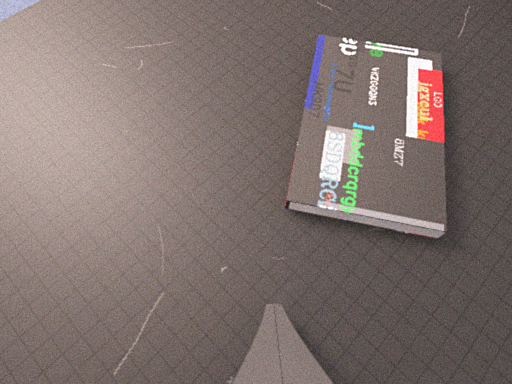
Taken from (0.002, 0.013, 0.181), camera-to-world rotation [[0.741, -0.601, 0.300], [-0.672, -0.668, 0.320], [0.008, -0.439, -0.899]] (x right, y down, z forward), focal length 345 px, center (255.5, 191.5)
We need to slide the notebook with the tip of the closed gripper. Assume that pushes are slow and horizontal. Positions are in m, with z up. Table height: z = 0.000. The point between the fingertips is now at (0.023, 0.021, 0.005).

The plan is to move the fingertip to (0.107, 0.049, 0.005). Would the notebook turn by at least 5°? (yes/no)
no

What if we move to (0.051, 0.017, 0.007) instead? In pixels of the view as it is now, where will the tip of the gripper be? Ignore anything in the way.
(319, 281)

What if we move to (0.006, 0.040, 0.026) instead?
(217, 302)

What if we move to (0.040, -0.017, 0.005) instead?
(354, 352)
